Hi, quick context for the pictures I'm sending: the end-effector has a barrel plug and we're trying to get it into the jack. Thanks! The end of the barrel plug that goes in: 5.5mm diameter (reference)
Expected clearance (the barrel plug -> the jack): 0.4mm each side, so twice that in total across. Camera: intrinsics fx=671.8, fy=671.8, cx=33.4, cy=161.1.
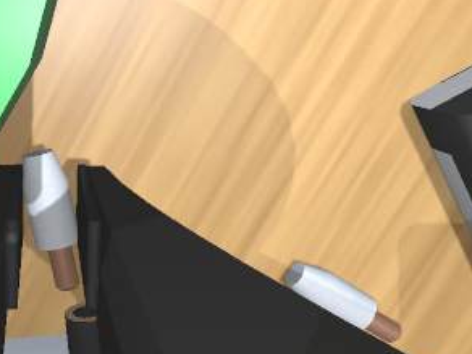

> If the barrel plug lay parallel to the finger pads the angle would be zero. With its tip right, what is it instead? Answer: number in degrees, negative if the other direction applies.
+13
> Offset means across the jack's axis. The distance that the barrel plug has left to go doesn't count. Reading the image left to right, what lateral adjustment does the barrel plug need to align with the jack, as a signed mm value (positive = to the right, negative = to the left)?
+3.6 mm
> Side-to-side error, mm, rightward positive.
-3.6 mm
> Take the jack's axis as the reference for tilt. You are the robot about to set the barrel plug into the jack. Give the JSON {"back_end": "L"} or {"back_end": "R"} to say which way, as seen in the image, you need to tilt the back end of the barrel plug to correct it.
{"back_end": "R"}
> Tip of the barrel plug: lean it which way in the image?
Left
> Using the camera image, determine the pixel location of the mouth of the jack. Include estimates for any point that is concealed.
(86, 312)
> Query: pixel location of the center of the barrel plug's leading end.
(68, 287)
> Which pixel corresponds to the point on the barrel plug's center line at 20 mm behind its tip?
(49, 203)
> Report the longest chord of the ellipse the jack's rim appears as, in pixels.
27
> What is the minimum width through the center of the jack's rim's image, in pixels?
12
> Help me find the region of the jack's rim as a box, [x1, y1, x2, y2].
[72, 306, 100, 318]
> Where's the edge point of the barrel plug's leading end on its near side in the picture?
(68, 290)
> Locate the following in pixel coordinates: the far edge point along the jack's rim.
(85, 306)
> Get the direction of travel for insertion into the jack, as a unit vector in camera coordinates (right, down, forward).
[0.10, 0.97, 0.21]
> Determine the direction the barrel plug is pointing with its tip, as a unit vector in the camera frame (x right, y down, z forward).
[0.22, 0.96, 0.17]
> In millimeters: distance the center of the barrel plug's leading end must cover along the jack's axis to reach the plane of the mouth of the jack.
6.3 mm
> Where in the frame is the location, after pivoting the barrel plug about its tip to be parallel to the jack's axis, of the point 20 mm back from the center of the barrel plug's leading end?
(59, 203)
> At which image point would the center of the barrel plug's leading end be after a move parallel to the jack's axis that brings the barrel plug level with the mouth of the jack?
(71, 313)
